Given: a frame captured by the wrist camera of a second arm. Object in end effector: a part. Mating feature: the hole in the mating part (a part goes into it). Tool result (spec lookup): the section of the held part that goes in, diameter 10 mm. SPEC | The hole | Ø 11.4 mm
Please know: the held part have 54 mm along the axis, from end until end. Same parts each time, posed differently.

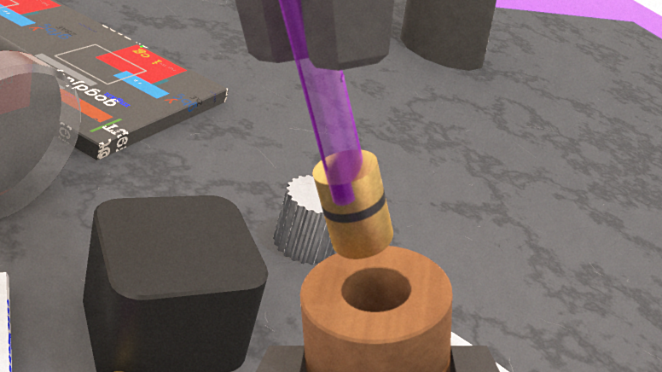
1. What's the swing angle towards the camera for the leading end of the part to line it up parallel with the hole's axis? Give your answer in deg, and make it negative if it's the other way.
1

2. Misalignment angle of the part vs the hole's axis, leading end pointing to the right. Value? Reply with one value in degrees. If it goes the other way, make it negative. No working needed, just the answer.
10

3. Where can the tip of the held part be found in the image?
[363, 240]

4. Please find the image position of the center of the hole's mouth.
[376, 288]

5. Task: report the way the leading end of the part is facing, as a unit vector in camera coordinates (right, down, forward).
[0.19, 0.87, 0.46]

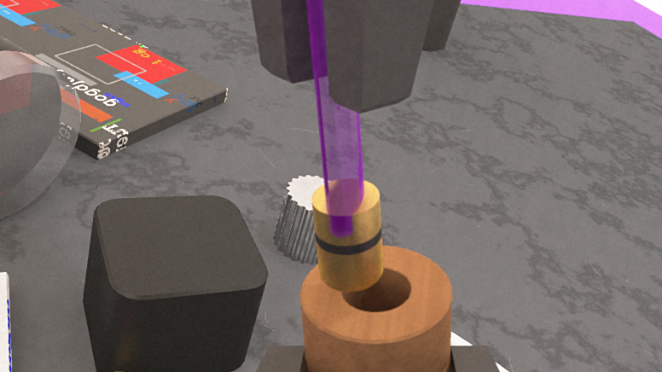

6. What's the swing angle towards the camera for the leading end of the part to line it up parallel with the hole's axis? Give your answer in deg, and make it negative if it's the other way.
2

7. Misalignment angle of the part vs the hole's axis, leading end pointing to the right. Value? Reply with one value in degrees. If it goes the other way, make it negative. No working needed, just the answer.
2

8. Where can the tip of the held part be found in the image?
[351, 271]

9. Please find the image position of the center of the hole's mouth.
[376, 288]

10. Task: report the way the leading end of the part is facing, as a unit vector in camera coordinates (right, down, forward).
[0.05, 0.88, 0.48]

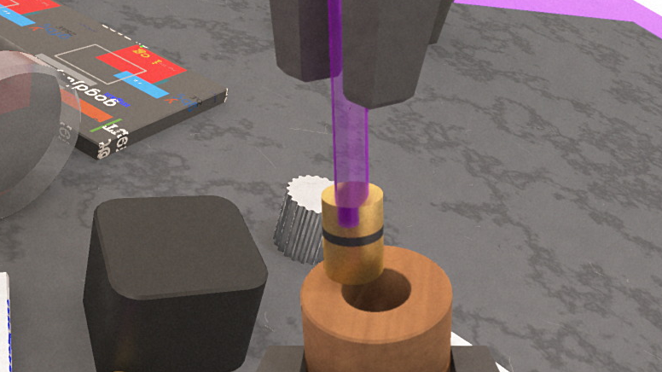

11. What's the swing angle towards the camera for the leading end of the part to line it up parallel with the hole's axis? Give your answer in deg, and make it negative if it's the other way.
-6

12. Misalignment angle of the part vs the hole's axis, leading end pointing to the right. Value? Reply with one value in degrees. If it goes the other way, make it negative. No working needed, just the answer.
-1

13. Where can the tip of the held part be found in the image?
[353, 269]

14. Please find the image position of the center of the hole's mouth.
[376, 288]

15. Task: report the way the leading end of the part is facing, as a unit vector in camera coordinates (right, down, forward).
[0.01, 0.94, 0.35]

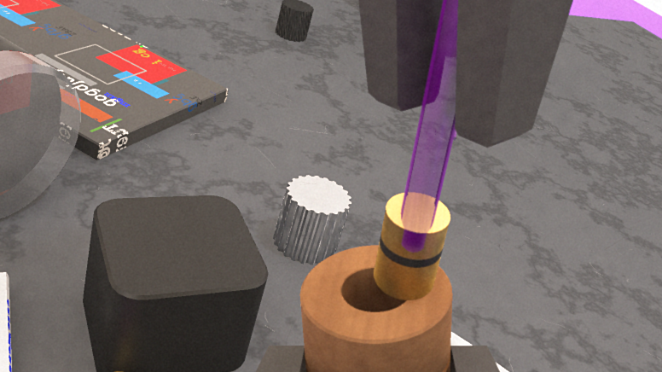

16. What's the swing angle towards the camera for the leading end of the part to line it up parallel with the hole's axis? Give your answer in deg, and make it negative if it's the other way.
5

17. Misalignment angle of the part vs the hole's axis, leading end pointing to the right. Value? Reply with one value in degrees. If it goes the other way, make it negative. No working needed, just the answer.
-9

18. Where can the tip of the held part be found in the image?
[403, 279]

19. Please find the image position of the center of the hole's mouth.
[376, 288]

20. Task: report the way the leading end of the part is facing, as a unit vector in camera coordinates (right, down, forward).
[-0.14, 0.84, 0.52]

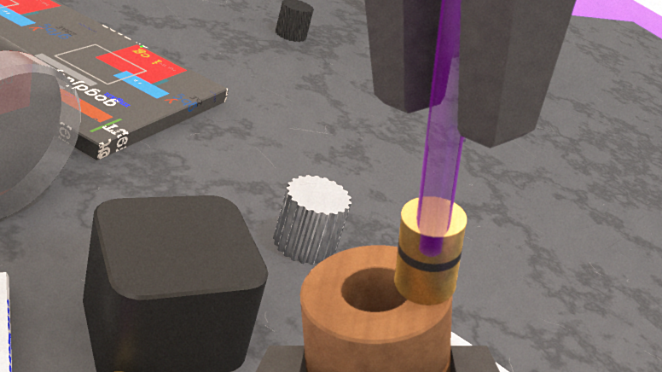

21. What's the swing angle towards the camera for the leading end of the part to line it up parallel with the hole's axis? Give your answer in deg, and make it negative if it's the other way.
4

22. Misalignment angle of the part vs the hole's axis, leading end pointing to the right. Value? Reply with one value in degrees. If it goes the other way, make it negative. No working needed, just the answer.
-5

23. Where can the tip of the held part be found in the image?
[424, 284]

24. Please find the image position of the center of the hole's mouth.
[376, 288]

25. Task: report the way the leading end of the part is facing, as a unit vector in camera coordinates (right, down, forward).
[-0.07, 0.85, 0.52]

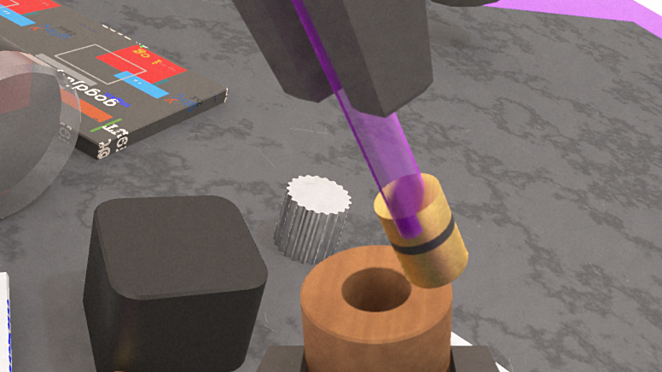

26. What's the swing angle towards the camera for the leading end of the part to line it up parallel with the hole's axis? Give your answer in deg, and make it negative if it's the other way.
5

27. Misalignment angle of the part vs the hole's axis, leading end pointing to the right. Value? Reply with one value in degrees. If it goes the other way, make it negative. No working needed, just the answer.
19

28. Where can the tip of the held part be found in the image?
[437, 265]

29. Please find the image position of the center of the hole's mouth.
[376, 288]

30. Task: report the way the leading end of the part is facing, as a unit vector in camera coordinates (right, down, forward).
[0.35, 0.80, 0.48]

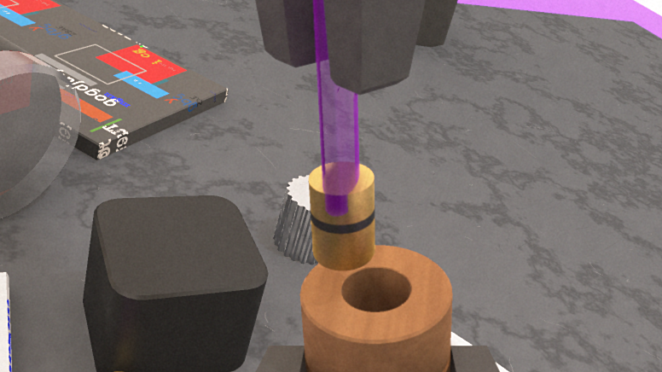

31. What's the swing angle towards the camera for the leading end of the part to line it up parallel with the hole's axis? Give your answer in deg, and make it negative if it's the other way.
1

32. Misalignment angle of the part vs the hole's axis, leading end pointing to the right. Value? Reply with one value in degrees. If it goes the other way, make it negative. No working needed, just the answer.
0

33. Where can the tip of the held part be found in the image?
[344, 252]

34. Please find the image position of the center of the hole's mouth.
[376, 288]

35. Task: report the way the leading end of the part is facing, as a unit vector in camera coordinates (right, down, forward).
[0.01, 0.89, 0.46]

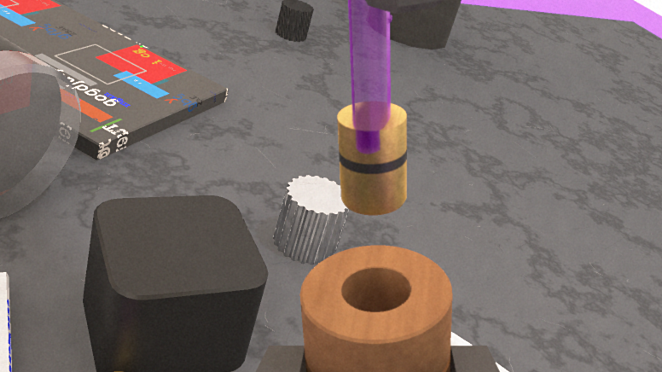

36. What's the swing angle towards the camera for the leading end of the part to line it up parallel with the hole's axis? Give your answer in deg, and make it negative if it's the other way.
0

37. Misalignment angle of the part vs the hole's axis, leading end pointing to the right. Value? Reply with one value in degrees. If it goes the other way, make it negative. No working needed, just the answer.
0

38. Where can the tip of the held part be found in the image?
[373, 198]

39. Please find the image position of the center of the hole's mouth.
[376, 288]

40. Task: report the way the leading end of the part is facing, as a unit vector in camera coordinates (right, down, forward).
[0.02, 0.89, 0.45]
